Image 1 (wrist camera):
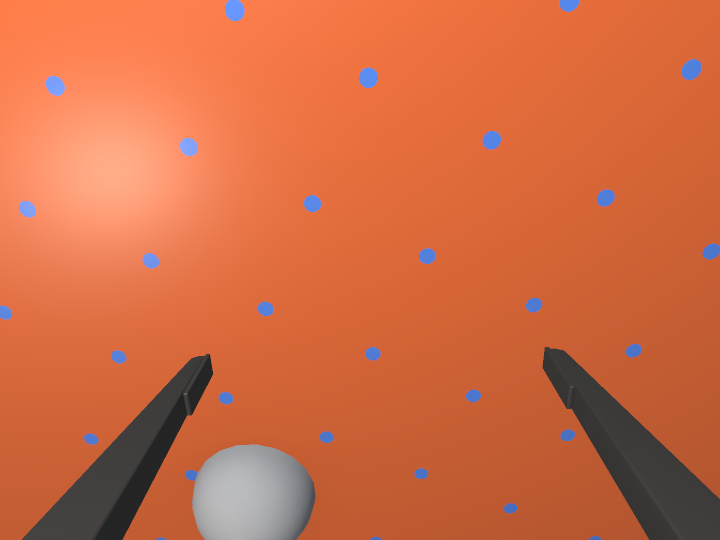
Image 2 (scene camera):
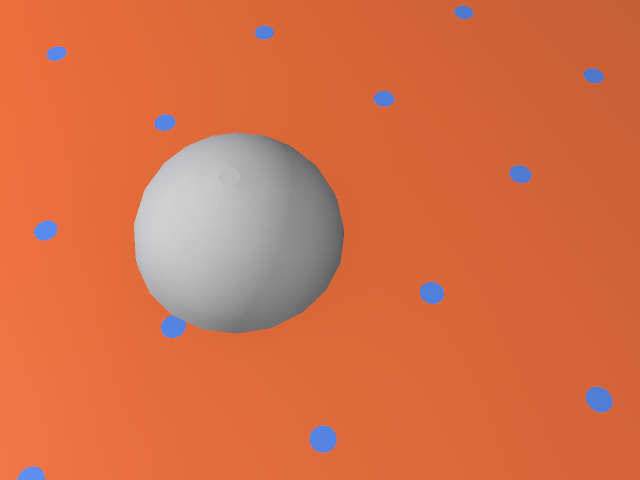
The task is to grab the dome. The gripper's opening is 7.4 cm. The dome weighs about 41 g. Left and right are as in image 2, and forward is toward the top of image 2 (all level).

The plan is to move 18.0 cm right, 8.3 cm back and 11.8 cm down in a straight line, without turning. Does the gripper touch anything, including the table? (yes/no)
yes
